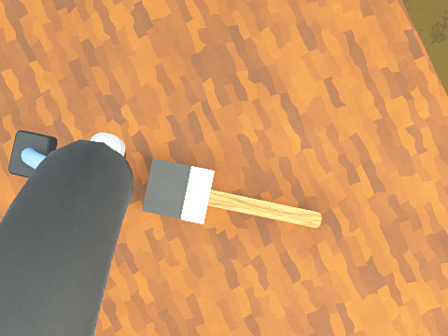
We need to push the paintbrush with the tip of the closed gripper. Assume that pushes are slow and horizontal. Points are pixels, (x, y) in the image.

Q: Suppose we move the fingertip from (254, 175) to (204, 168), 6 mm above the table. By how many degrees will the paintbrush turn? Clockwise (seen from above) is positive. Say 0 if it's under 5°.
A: -9
